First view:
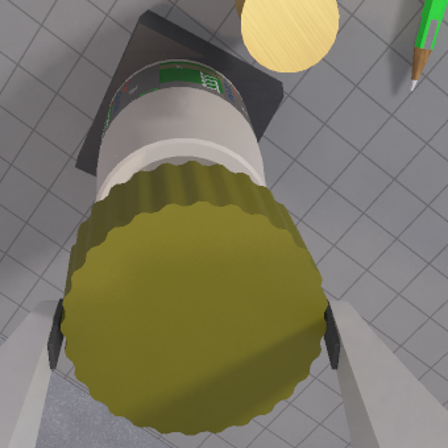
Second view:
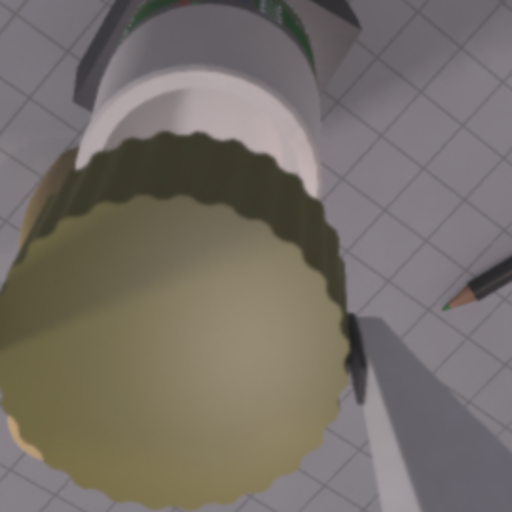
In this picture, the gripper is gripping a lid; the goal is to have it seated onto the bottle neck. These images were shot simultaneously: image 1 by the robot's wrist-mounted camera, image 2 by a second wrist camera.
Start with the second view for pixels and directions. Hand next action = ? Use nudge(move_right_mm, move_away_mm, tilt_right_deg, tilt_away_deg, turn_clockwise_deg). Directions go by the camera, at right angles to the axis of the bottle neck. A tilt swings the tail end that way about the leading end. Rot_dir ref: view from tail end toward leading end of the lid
nudge(-0.3, -3.5, 2, -2, 0)
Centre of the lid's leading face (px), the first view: (187, 275)
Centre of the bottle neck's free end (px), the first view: (183, 227)
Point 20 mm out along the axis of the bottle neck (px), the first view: (185, 258)
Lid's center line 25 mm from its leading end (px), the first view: (195, 324)
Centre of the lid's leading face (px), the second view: (186, 278)
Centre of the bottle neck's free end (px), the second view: (198, 184)
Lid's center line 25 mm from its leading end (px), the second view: (169, 354)
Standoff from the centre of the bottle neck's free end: 36 mm
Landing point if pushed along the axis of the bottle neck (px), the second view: (197, 200)
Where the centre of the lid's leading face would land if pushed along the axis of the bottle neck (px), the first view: (183, 216)
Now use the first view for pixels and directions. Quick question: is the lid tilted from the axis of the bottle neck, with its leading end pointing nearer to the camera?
No
